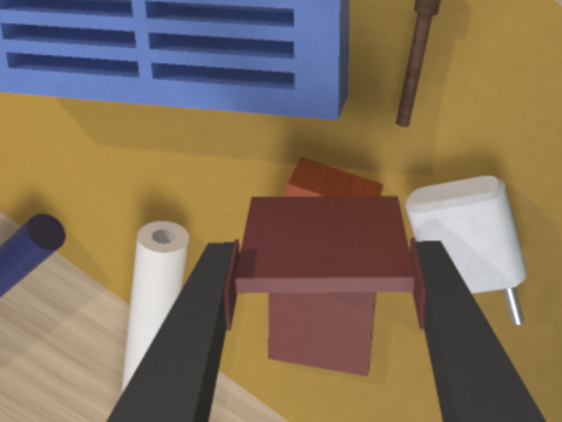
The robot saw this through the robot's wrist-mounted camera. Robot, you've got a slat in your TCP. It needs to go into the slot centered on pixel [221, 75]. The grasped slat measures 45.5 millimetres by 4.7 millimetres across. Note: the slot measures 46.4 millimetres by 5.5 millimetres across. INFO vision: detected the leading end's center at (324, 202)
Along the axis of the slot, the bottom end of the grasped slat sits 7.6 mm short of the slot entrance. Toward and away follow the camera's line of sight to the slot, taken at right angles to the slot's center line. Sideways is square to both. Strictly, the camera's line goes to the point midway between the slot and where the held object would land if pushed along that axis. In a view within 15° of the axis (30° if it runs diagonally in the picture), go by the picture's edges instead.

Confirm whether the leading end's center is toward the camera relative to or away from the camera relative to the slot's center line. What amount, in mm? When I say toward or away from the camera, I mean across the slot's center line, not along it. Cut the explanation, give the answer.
away, 15 mm
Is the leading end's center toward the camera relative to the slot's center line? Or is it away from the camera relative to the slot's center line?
away
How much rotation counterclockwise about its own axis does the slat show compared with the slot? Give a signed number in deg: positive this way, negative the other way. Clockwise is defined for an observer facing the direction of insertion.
1
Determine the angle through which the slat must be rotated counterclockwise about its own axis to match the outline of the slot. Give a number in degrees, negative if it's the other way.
-1
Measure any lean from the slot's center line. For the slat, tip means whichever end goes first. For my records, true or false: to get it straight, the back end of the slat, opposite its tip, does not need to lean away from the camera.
False
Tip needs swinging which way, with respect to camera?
Toward the camera.
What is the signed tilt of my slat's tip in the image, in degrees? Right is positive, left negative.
-9°
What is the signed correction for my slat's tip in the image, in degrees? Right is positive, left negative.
9°
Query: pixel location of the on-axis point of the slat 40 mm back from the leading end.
(325, 283)
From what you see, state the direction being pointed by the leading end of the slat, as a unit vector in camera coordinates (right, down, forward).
[-0.01, -0.36, 0.93]
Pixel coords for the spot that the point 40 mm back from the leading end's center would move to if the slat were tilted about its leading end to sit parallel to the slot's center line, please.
(295, 283)
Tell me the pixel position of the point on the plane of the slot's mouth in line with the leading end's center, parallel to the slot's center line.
(329, 190)
